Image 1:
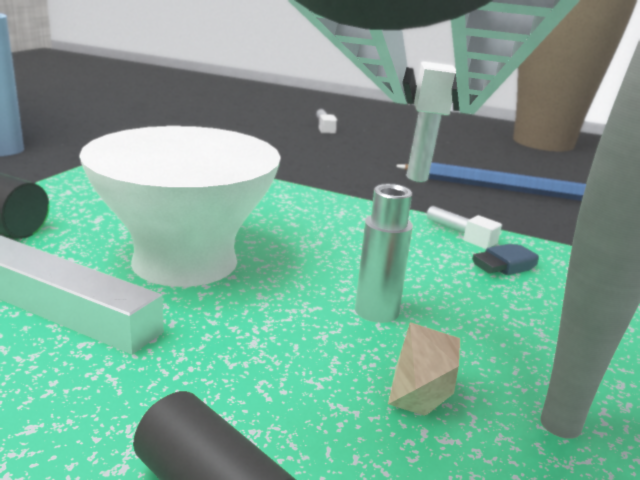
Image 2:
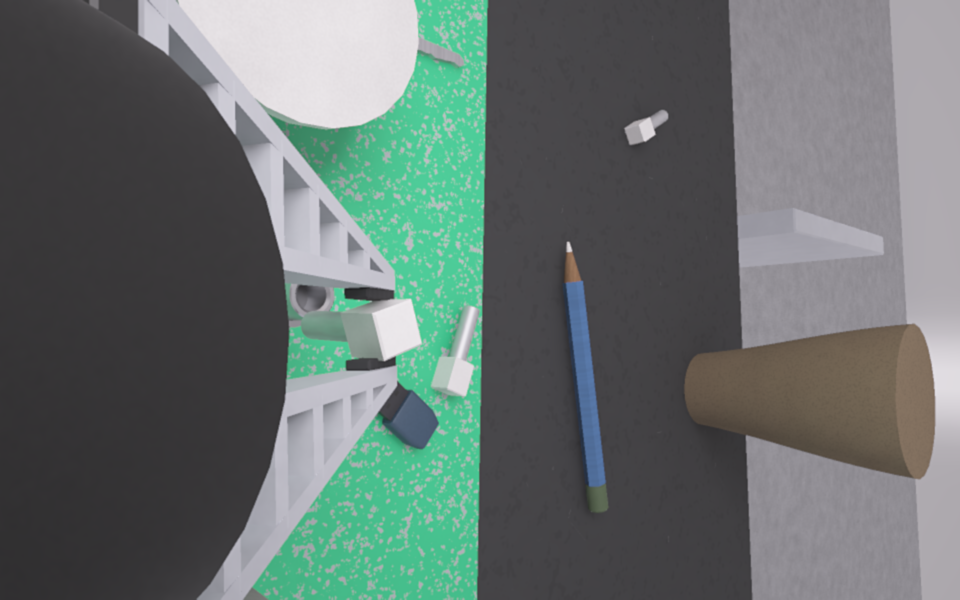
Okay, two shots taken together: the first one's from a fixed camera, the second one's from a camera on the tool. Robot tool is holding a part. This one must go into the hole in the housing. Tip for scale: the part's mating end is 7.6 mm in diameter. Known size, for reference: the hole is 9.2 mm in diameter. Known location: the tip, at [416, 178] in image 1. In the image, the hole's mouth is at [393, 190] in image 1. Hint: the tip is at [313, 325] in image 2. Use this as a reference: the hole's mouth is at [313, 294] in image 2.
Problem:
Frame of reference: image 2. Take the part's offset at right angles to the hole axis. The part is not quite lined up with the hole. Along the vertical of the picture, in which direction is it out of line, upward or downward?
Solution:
Downward
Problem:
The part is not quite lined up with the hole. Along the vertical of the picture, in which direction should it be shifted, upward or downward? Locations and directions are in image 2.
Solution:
Upward
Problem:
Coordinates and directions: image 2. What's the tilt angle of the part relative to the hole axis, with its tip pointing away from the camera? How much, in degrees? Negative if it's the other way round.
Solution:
0.2
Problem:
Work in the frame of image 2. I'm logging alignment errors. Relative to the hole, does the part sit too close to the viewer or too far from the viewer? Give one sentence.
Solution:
It sits too close to the viewer.
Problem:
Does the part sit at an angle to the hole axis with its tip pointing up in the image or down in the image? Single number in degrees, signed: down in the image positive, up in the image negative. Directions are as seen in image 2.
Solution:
-2.7
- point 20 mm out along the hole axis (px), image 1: [400, 137]
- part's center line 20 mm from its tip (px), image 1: [428, 122]
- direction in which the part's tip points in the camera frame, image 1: [-0.12, 0.89, 0.44]
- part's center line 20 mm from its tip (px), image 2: [353, 327]
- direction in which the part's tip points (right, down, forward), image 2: [-0.69, 0.01, 0.72]
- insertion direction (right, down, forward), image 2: [-0.69, 0.05, 0.72]
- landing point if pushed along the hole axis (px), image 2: [299, 325]
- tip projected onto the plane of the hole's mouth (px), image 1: [413, 198]
